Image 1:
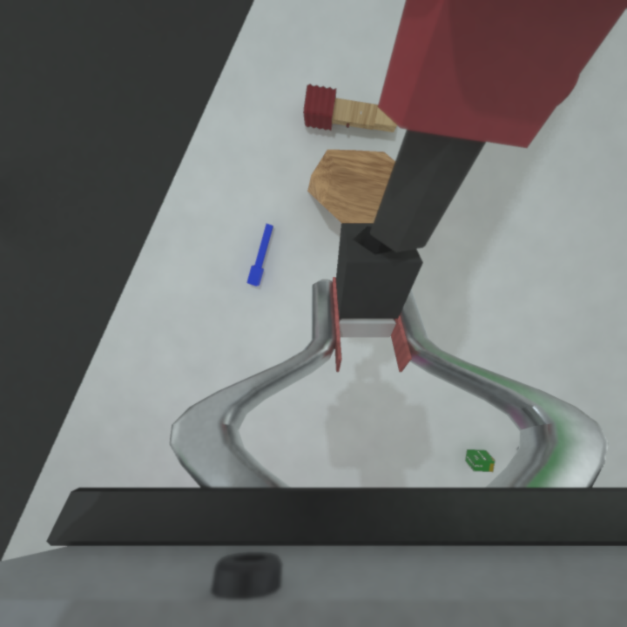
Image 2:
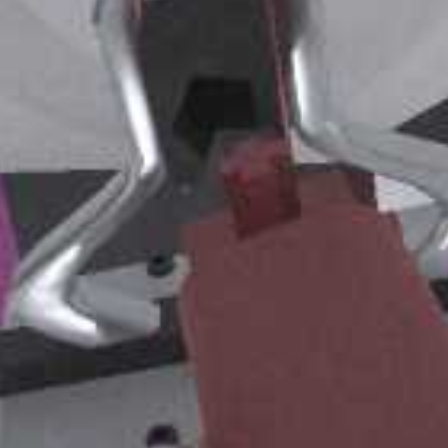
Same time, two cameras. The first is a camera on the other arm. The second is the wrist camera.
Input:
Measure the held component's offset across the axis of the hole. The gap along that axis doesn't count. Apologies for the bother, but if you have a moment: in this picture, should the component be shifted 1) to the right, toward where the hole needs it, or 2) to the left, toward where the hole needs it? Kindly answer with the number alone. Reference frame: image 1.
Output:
2
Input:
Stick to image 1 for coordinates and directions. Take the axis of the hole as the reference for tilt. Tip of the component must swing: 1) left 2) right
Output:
2
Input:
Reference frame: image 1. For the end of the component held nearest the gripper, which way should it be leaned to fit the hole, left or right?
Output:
left
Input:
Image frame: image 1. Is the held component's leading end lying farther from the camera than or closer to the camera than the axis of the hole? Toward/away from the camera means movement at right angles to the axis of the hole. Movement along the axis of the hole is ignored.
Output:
closer
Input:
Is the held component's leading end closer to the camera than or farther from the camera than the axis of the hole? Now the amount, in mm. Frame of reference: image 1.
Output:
3.0 mm closer
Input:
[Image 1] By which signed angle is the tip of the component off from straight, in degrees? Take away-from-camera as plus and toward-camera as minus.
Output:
-3°
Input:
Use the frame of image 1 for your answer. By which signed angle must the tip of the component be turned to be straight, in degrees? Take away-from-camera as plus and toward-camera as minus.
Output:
+3°
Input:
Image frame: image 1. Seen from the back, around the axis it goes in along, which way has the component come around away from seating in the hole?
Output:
Counterclockwise
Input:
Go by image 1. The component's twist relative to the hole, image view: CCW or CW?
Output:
CCW
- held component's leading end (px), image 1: (396, 236)
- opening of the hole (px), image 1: (379, 239)
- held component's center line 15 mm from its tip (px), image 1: (448, 124)
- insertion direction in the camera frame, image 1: [0.00, 0.64, 0.77]
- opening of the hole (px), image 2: (217, 119)
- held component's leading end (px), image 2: (241, 166)
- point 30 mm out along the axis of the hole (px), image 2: (230, 301)
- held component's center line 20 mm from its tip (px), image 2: (282, 276)
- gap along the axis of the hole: 2.9 mm
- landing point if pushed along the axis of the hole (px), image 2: (240, 151)
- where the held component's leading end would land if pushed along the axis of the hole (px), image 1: (391, 251)
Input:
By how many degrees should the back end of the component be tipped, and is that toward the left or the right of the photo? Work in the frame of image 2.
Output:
8°, toward the left.
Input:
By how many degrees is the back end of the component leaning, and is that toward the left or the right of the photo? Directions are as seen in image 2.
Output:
8°, toward the right.
